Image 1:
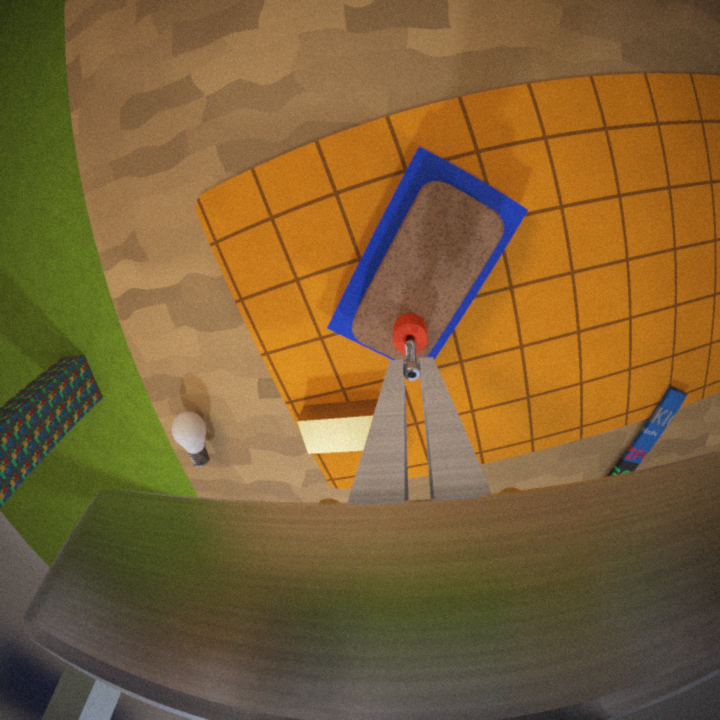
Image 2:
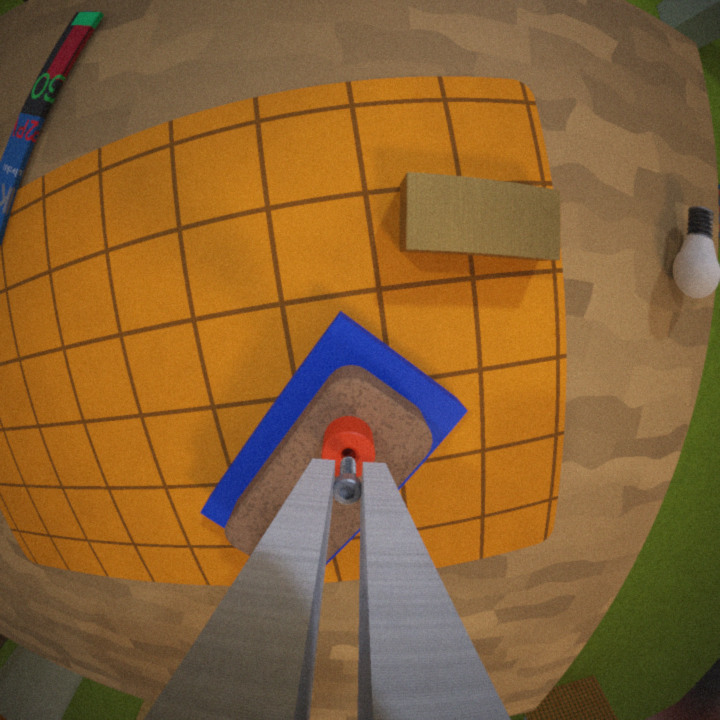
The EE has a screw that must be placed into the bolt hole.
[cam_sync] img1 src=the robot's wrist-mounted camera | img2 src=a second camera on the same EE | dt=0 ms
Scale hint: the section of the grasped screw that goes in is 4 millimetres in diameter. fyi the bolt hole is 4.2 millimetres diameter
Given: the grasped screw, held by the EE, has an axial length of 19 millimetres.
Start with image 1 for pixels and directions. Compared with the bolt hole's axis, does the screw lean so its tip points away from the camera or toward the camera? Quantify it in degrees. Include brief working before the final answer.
Tip at (410, 344)
10 mm back along its center line: (411, 359)
If it were straight, that would be at (410, 355)
The difference has a component of 3.7 px away from the camera
At about 2.34 px/mm, that's 3.7 / 2.34 = 1.6 mm
Its back end leans asin(1.6 / 10) = 9° that way, so its tip points toward the camera
Answer: Toward, 9 degrees
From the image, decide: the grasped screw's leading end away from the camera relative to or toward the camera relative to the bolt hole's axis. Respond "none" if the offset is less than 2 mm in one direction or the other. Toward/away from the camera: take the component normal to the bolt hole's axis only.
none
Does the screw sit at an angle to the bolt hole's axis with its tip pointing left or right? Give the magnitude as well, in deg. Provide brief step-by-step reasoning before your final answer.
Tip at (410, 344)
10 mm back along its center line: (411, 359)
If it were straight, that would be at (410, 355)
The difference has a component of 0.8 px right
At about 2.64 px/mm, that's 0.8 / 2.64 = 0.3 mm
Its back end leans asin(0.3 / 10) = 2° that way, so its tip points left
Answer: Left, 2 degrees
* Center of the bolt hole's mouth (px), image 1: (410, 340)
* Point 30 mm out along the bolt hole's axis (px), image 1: (410, 378)
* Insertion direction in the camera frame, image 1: [0.11, -0.48, 0.87]
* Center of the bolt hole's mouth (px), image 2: (348, 456)
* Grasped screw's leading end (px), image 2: (348, 463)
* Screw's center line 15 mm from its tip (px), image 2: (347, 485)
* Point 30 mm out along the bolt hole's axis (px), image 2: (348, 524)
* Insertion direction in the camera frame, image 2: [-0.03, -0.23, 0.97]
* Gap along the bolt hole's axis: 3.9 mm
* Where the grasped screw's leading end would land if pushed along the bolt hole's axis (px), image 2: (348, 456)
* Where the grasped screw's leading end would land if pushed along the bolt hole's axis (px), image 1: (410, 340)
